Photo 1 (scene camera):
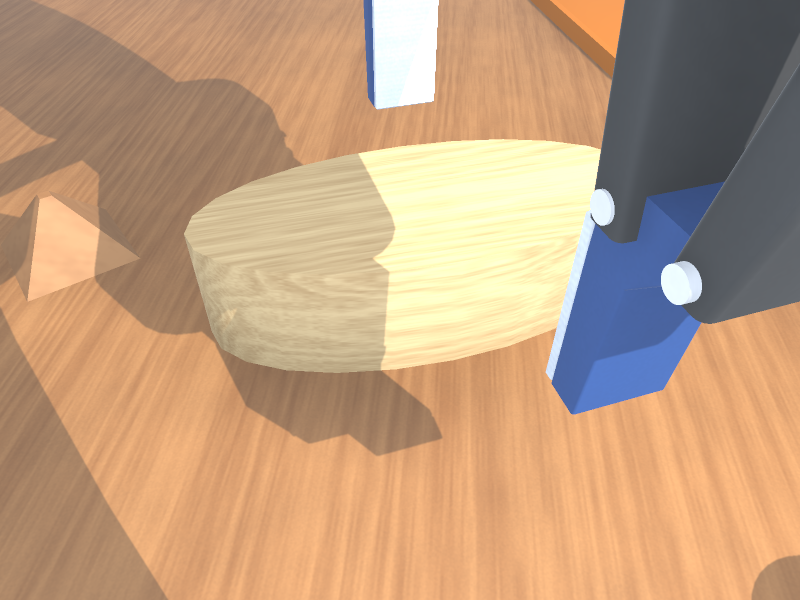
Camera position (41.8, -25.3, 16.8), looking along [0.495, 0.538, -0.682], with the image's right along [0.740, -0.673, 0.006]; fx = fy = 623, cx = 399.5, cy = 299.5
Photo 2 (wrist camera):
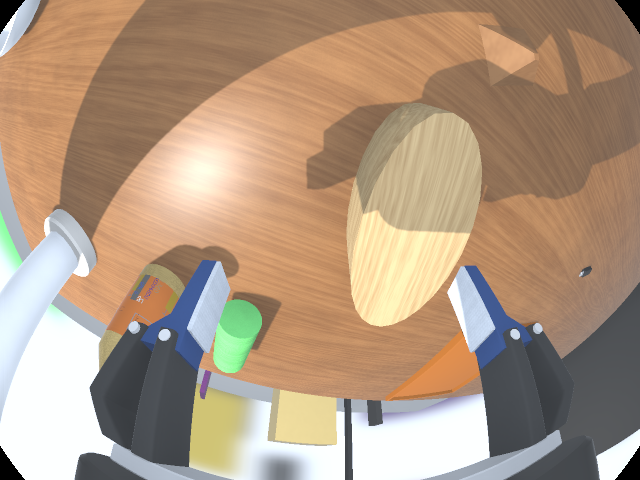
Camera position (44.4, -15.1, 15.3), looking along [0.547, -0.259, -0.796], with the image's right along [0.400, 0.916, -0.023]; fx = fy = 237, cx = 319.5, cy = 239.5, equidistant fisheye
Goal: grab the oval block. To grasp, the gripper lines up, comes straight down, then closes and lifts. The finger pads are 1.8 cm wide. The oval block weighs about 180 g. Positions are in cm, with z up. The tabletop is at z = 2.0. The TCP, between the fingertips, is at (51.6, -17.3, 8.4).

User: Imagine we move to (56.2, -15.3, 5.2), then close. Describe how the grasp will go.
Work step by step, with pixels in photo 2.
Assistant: Open fingertips: (311, 279) and (462, 278)
Their height above the table: 3.2 cm
Way in: clear.
The fingers overlap it by 0.8 cm from their tips.
Width at the pads: 6.1 cm
Once gripped, the pads press on it about 10° from head-on.
Weight: about 180 g
Center of mass: (403, 230), 3.0 cm horizontally from the middle of where it's gripped
The pads can hold that.
Answer: It's held firmly, and lifts cleanly.

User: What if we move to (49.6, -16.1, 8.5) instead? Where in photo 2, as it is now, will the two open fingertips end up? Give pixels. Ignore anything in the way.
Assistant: (217, 234) and (477, 240)

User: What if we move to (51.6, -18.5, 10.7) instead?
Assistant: (191, 320) and (445, 327)

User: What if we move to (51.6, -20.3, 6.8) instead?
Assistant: (196, 268) and (389, 275)

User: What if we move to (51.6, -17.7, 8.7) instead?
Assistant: (218, 282) and (448, 287)

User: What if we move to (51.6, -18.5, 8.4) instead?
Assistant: (207, 280) and (430, 286)

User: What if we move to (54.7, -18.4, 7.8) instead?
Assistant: (248, 308) and (432, 310)
